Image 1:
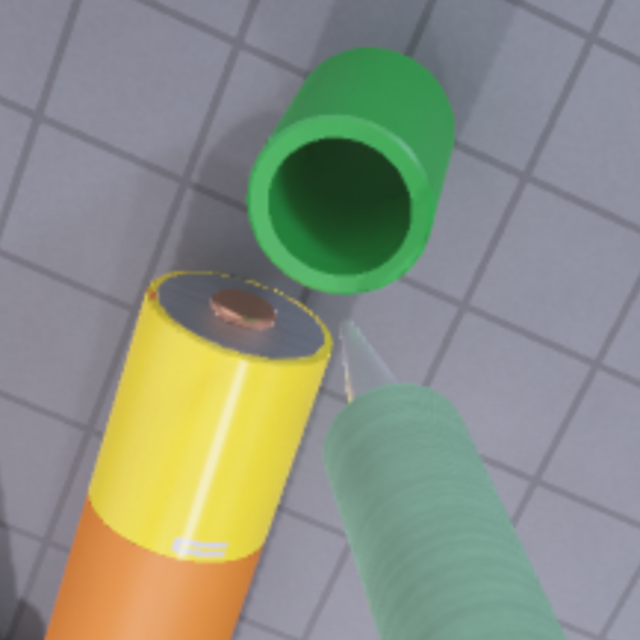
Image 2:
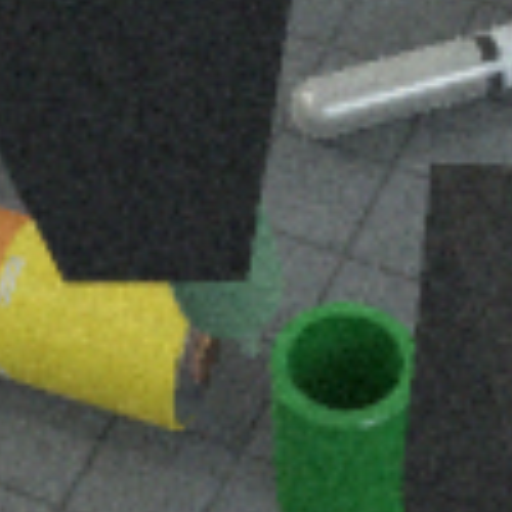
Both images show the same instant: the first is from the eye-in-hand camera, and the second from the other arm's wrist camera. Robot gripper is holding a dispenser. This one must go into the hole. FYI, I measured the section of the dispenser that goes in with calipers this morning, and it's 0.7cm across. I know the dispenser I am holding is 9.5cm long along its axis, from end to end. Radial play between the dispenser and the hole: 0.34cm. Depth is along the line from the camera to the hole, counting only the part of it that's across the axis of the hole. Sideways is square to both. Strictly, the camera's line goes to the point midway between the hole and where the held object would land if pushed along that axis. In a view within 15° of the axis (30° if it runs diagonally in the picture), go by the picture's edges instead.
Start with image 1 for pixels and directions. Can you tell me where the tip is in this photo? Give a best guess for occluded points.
(347, 325)

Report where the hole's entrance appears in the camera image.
(339, 207)

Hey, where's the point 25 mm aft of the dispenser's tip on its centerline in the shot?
(396, 451)

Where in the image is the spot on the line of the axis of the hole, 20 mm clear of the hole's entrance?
(308, 280)

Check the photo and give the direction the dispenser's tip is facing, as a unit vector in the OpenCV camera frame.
[-0.28, -0.50, 0.82]

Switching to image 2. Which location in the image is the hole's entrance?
(345, 361)

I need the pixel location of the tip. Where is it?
(251, 353)

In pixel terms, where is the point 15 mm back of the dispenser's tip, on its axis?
(237, 311)

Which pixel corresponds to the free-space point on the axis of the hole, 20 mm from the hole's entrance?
(343, 260)

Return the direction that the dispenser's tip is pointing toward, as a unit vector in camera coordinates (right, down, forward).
[0.17, 0.48, 0.86]

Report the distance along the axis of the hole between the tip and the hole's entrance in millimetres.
3 mm

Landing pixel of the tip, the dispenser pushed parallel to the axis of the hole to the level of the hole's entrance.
(252, 366)

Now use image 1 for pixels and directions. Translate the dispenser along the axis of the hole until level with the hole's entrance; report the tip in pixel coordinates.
(350, 315)

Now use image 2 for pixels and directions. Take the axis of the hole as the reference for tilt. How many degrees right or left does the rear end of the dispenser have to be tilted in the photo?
4.5° right.

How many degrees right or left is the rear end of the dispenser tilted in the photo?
4.5° left.

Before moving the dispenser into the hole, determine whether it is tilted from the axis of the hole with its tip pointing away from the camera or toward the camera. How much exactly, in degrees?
away, 16.8 degrees

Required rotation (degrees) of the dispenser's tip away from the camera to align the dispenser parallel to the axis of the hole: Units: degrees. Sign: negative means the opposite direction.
-16.8

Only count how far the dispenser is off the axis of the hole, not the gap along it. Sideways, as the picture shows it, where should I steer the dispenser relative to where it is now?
Further right
